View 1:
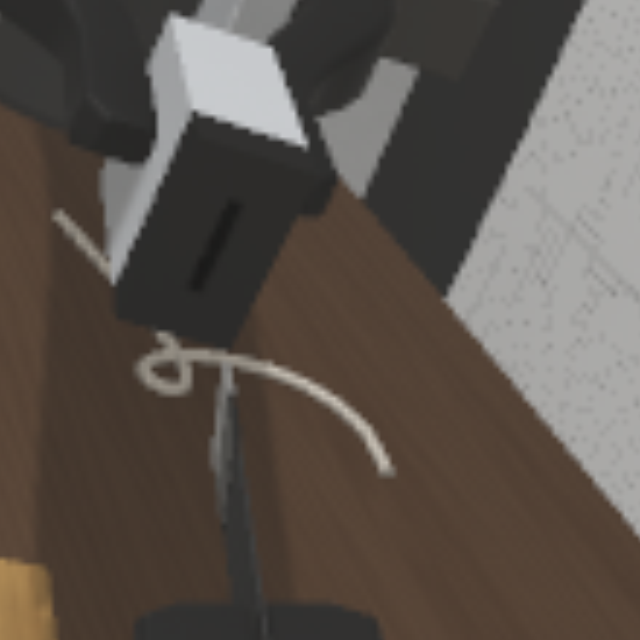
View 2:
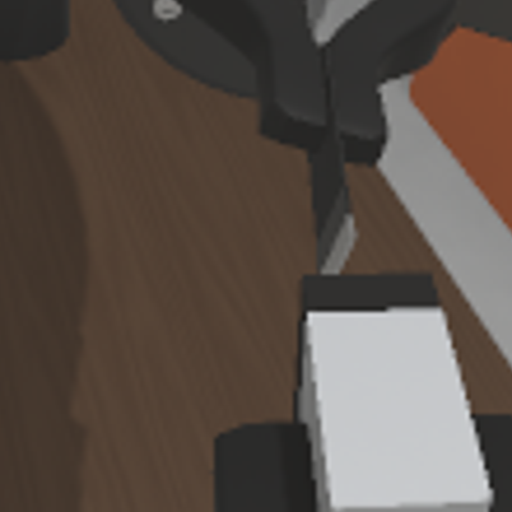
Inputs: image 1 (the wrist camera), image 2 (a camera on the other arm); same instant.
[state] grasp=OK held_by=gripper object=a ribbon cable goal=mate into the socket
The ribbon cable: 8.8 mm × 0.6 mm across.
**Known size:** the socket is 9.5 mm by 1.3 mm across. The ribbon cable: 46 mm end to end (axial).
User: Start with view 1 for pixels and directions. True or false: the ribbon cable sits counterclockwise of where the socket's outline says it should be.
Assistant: True.
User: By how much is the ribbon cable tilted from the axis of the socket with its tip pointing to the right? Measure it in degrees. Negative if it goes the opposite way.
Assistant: 2
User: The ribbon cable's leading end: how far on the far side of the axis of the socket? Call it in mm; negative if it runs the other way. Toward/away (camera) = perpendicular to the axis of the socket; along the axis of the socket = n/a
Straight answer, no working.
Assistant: 2.9
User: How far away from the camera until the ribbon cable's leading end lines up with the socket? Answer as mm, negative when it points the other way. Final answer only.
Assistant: -2.9
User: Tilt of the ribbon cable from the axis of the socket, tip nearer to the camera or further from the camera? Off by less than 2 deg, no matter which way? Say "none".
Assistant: none
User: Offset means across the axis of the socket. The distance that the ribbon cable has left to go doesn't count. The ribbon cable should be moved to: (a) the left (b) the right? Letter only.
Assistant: b
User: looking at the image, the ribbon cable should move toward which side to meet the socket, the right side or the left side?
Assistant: the right side
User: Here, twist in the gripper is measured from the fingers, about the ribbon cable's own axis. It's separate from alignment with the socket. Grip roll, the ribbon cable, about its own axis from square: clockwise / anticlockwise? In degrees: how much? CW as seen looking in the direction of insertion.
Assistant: 0 deg
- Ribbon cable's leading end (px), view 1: (220, 407)
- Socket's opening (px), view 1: (215, 248)
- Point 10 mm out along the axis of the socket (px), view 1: (228, 311)
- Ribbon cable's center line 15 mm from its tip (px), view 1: (237, 530)
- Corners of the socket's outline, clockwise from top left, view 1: (229, 202), (243, 206), (201, 293), (187, 289)
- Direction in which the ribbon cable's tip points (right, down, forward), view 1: [0.01, -0.37, 0.93]
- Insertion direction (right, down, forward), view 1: [-0.02, -0.38, 0.93]
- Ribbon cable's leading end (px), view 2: (337, 270)
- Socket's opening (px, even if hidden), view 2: (358, 360)
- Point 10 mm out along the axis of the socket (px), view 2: (347, 293)
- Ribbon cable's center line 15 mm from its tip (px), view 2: (328, 192)
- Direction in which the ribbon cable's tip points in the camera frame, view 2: [-0.03, 0.37, -0.93]
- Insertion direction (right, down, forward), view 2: [0.00, 0.37, -0.93]
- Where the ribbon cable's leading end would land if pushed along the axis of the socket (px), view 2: (358, 389)
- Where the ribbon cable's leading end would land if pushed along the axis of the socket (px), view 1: (197, 280)
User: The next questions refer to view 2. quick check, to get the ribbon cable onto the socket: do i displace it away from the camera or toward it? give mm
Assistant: toward the camera, 3.6 mm
